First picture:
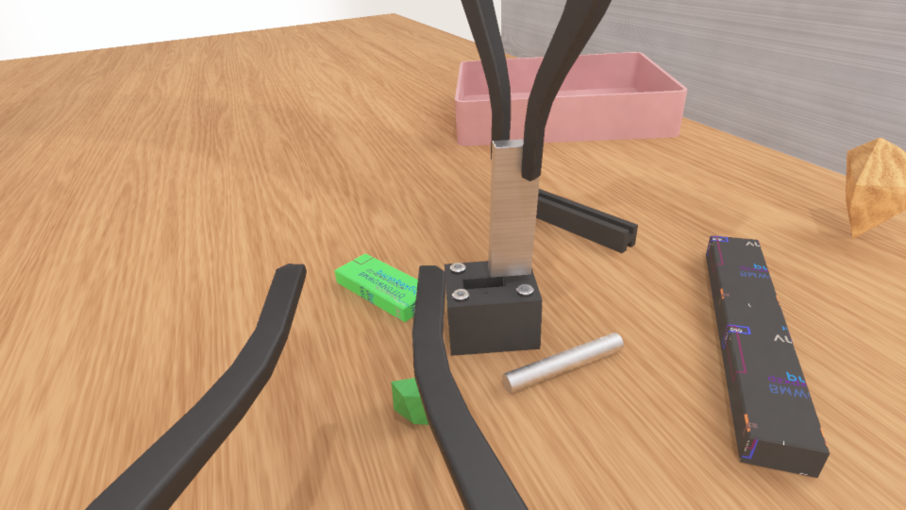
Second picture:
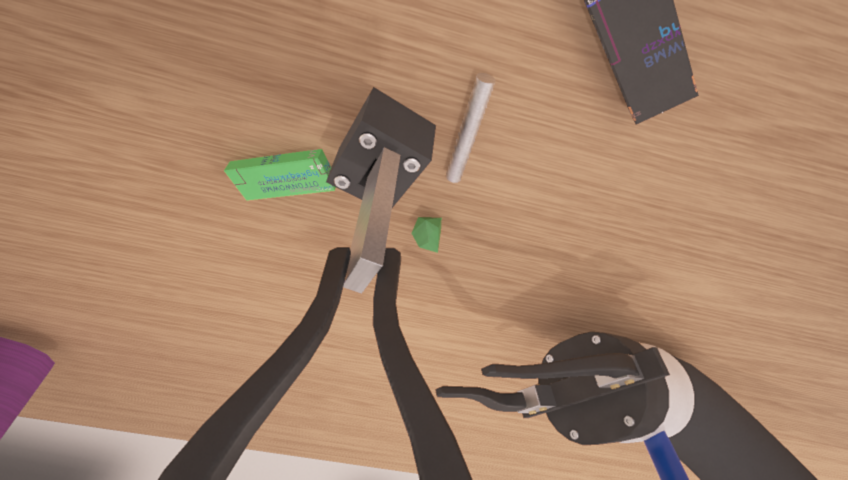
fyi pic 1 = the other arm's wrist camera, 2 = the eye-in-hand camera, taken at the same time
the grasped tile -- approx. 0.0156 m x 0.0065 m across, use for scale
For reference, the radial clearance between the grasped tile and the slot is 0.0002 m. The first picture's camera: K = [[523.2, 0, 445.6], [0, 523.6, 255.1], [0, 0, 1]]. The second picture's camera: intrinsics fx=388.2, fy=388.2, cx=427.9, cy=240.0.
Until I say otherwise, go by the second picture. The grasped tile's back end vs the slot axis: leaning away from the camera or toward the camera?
toward
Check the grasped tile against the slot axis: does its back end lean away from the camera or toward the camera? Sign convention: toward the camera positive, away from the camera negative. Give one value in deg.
2.4
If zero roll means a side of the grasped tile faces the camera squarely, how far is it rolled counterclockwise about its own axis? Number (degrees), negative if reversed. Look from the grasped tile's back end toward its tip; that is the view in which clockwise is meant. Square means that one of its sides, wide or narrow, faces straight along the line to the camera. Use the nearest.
-14.8
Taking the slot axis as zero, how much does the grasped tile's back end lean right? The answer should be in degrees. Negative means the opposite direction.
1.6
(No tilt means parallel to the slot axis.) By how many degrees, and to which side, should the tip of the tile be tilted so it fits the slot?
1.6° to the right
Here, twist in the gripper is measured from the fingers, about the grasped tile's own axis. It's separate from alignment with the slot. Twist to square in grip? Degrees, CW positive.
-30.7°
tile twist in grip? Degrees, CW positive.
+30.7°
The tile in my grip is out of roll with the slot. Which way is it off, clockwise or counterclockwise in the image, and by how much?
Counterclockwise, by 3.8°.
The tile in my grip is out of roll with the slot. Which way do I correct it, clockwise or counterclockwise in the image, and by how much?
Clockwise, by 3.8°.
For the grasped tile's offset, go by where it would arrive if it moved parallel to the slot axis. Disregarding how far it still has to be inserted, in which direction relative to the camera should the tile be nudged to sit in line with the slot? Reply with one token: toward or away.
away
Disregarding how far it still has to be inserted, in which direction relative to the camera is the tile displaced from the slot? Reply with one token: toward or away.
toward
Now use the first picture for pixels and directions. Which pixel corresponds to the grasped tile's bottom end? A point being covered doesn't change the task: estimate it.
(509, 271)
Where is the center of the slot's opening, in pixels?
(483, 281)
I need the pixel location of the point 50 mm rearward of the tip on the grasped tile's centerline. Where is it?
(516, 149)
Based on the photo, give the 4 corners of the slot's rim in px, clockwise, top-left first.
(462, 278), (502, 275), (505, 285), (464, 288)
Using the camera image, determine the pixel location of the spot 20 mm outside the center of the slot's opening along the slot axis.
(482, 237)
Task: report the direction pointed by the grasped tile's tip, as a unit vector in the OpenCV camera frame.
[0.02, 0.84, 0.54]
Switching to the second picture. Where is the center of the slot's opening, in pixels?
(374, 176)
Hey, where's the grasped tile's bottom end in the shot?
(383, 166)
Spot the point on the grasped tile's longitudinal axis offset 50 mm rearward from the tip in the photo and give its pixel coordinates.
(362, 270)
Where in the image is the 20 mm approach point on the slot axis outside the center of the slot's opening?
(364, 211)
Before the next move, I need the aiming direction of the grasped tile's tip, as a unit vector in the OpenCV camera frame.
[0.05, -0.74, 0.68]
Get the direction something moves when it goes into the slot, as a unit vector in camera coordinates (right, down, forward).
[0.08, -0.75, 0.65]
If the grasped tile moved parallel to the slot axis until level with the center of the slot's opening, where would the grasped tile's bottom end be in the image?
(385, 159)
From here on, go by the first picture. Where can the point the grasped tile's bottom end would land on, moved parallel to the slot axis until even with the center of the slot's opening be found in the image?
(509, 279)
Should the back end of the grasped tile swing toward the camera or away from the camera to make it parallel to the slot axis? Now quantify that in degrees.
away, 0.6 deg
